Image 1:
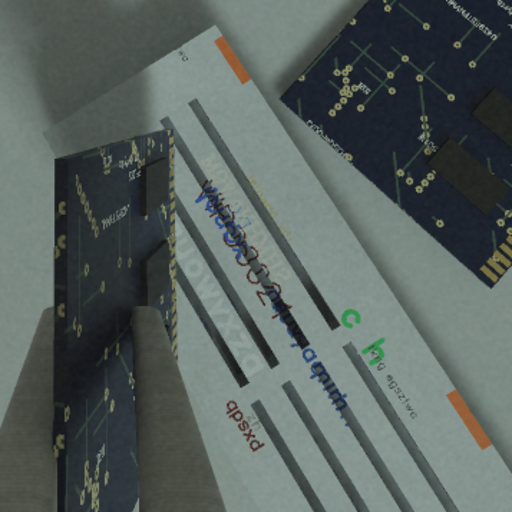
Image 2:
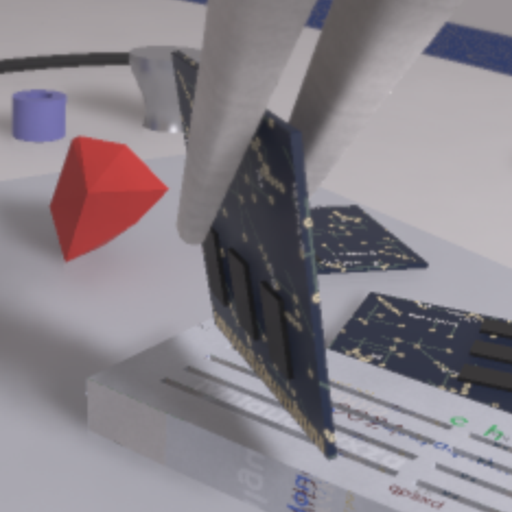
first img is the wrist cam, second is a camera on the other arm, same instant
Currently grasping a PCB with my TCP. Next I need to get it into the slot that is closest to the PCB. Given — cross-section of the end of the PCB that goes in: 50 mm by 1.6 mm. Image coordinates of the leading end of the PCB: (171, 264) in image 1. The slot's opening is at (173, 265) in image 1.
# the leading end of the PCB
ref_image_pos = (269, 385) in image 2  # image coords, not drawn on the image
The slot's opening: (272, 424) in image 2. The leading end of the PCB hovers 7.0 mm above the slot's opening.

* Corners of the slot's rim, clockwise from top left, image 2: (159, 381), (166, 377), (399, 471), (393, 476)
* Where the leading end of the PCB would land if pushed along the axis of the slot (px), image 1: (171, 255)
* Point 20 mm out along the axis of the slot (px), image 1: (174, 294)
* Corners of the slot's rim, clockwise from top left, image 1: (103, 156), (111, 151), (249, 382), (240, 387)
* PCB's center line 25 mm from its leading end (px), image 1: (135, 307)
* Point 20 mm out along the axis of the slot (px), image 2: (281, 321)

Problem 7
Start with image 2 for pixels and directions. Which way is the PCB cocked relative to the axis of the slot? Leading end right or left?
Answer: Right

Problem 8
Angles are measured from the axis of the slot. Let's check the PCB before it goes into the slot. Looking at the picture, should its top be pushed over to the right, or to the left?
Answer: Right

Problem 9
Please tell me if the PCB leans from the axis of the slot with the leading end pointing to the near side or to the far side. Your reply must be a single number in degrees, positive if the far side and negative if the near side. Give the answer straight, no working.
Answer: 7.1

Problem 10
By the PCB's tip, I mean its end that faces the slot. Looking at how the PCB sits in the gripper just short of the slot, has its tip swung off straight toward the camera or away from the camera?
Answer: Its tip has swung 7.1° away from the camera.

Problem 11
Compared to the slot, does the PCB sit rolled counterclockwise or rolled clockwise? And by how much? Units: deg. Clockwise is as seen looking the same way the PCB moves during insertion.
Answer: 31.7° clockwise

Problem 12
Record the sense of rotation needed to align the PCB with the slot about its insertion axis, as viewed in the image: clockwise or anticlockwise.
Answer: anticlockwise

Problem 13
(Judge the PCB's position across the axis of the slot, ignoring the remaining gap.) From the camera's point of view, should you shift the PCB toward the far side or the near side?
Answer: The near side
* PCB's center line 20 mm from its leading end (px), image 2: (255, 285)
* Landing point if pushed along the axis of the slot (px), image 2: (267, 420)

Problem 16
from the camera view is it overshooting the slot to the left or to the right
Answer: to the left

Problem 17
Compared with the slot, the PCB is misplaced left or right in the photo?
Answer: Left

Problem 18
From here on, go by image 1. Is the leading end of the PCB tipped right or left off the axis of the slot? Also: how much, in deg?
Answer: 12.8° right

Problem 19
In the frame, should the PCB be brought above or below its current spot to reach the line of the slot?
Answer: Below

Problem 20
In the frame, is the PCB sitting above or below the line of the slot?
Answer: Above
